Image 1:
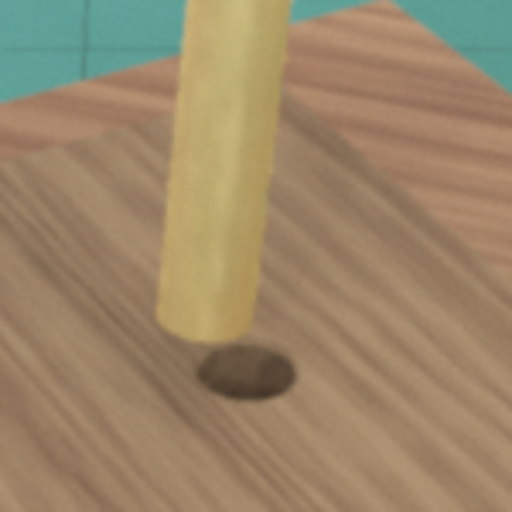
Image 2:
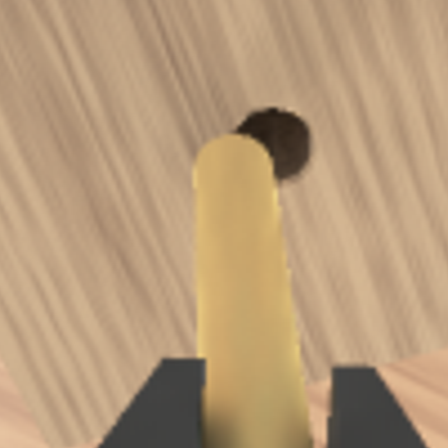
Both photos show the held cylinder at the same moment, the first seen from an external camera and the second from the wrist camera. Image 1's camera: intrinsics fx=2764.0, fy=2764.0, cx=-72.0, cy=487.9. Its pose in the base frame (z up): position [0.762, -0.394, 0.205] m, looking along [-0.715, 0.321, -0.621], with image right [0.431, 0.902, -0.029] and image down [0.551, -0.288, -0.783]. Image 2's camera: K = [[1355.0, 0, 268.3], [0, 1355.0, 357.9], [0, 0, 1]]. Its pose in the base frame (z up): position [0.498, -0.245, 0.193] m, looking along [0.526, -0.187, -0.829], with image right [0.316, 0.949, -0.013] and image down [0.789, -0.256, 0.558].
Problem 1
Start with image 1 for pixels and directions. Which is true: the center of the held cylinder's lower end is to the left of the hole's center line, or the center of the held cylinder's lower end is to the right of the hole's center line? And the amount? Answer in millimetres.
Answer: 4.5 mm left
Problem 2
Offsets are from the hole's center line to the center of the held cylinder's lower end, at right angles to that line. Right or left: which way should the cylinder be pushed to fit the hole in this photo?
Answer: It should be pushed to the right.
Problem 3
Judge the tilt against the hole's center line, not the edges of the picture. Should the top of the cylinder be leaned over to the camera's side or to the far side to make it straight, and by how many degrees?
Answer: To the camera's side, 3.3 degrees.
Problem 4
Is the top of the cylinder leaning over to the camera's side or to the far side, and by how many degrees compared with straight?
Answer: To the far side, 3.3 degrees.
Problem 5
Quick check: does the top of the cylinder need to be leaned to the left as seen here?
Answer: Yes.
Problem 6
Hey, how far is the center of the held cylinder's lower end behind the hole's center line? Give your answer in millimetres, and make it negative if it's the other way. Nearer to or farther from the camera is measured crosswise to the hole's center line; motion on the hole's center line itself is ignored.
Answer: -1.1
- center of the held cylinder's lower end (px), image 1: [204, 316]
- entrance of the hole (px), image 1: [247, 368]
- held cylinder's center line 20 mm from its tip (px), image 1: [223, 140]
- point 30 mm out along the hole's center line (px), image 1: [260, 114]
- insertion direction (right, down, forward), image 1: [0.03, 0.78, 0.62]
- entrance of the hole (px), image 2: [272, 147]
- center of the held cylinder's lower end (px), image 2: [233, 171]
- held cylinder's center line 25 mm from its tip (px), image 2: [241, 268]
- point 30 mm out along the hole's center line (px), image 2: [269, 268]
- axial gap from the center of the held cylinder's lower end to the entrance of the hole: 7.0 mm
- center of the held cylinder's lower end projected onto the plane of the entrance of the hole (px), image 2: [235, 147]
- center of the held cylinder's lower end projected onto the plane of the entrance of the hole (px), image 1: [202, 372]
